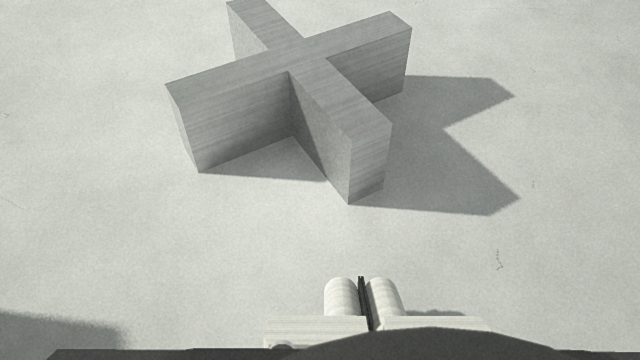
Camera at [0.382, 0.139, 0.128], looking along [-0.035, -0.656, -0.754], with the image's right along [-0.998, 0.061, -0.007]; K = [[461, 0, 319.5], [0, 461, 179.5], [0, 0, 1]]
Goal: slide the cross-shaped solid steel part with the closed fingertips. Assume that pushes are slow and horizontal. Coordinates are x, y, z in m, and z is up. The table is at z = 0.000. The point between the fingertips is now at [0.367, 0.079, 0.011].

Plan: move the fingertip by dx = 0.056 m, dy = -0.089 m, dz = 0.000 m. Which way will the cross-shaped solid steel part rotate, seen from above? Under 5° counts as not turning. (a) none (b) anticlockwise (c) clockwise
c
